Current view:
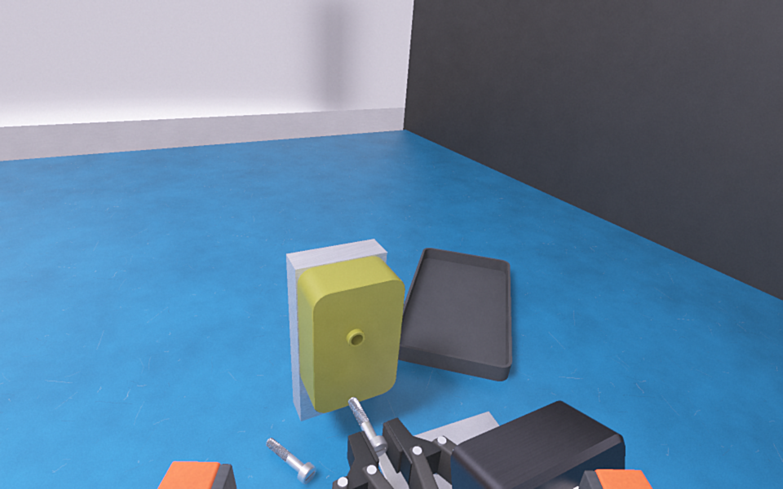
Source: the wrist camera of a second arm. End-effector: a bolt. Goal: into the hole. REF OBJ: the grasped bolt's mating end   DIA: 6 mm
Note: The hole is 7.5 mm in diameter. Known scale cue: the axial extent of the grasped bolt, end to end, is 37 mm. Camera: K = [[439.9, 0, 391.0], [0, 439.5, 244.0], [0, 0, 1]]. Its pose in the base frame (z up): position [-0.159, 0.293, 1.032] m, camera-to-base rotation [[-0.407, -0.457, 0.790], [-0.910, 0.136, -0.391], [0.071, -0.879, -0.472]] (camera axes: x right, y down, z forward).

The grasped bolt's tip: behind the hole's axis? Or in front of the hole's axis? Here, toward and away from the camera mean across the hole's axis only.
behind

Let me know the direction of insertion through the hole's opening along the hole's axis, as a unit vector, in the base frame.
[1.00, 0.05, 0.00]

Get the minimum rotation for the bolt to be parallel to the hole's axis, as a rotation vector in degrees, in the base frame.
[0, 0, 0]

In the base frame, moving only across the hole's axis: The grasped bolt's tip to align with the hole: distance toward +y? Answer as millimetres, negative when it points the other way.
-4.3

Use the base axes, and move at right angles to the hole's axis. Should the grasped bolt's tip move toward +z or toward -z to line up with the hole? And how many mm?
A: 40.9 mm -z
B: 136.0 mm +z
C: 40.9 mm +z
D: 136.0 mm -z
C

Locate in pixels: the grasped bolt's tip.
(352, 400)

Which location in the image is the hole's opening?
(357, 339)

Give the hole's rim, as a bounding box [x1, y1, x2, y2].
[351, 334, 363, 345]

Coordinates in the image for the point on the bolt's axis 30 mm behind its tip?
(373, 440)

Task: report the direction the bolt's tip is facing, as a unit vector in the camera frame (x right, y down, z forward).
[-0.46, -0.45, 0.77]

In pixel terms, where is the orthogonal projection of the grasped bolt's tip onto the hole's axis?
(361, 346)

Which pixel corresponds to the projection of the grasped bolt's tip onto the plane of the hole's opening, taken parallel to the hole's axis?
(348, 393)

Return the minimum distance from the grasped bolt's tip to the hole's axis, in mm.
41.1 mm
